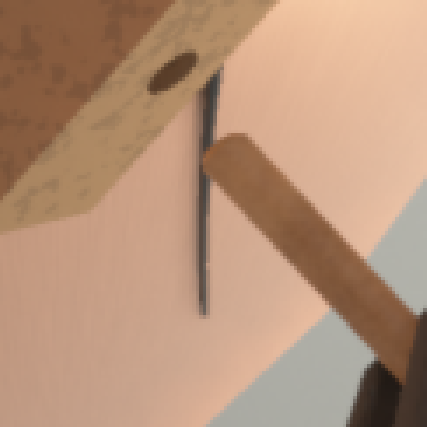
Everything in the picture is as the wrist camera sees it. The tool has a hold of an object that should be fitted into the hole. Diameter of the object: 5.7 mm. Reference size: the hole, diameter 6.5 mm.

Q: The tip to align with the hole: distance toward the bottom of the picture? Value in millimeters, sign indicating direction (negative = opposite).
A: -2.0
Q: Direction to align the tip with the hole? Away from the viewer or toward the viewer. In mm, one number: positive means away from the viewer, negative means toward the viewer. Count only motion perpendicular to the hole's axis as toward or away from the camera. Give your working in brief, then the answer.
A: Tip at (219, 145), hole at (173, 72)
Gap along the axis ≈ 10.3 mm
Pushed straight in, it lands at (151, 77)
Its miss has a component of 10.4 px toward the viewer
Scale that way ≈ 3.74 px/mm
Offset = 10.4 / 3.74 = 2.8 mm
Answer: 2.8
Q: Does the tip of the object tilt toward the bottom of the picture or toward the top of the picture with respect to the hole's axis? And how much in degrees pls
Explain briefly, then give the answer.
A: Tip at (219, 145)
20 mm back along its center line: (349, 284)
If it were straight, that would be at (354, 279)
The difference has a component of 6.7 px toward the bottom of the picture
At about 10.08 px/mm, that's 6.7 / 10.08 = 0.7 mm
Its tail end leans asin(0.7 / 20) = 2° that way, so its tip points toward the top of the picture
Answer: up, 2°
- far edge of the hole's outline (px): (181, 80)
